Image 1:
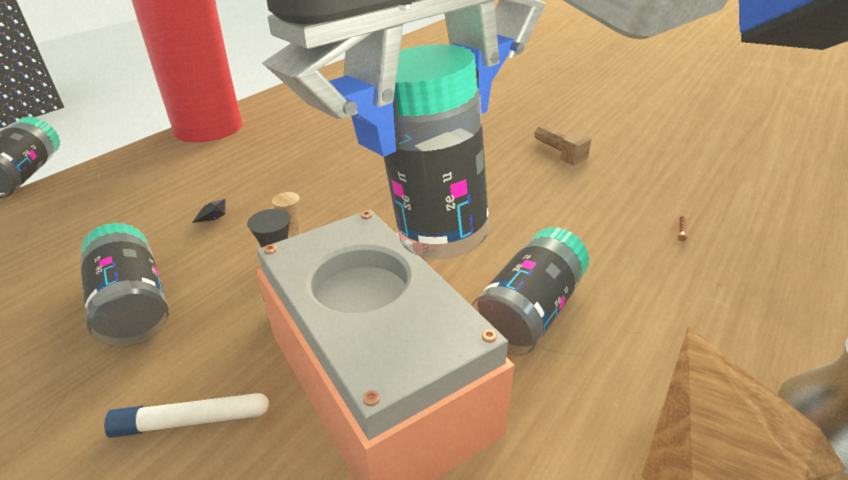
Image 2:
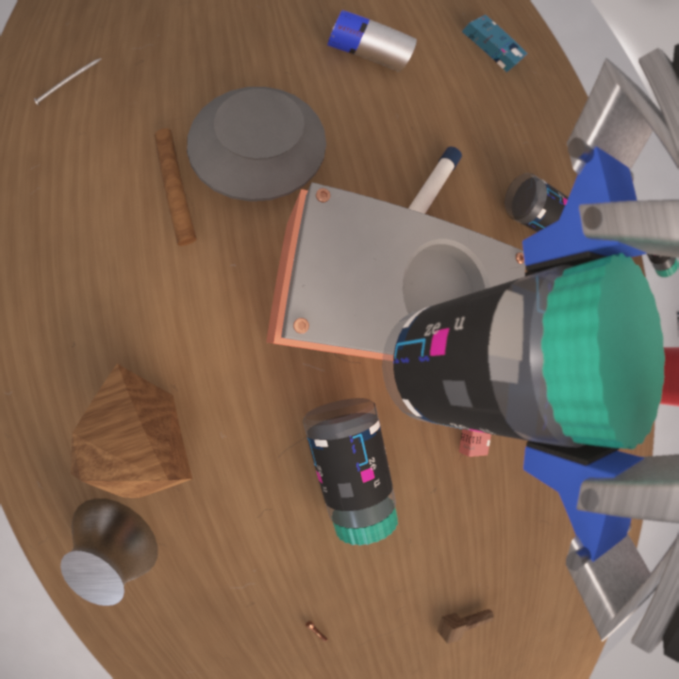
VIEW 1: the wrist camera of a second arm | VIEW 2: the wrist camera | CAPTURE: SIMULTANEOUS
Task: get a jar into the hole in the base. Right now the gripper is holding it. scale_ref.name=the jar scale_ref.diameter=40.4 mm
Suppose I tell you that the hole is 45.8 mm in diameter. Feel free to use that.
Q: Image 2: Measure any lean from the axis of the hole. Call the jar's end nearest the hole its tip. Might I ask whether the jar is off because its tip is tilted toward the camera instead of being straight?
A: Yes
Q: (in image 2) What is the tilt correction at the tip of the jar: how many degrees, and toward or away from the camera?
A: 4° away from the camera
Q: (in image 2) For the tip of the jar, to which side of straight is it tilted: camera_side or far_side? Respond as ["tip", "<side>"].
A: ["tip", "camera_side"]
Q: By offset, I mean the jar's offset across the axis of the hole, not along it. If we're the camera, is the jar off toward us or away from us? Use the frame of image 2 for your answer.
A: toward us
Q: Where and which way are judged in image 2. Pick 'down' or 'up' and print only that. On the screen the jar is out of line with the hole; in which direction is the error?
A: down
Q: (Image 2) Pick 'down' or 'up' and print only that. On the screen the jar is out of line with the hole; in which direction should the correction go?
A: up
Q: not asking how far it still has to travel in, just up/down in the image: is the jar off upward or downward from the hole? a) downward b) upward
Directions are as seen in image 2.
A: a
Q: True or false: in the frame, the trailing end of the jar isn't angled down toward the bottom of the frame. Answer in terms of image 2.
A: True
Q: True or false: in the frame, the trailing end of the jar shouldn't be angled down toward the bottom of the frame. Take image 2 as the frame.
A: False
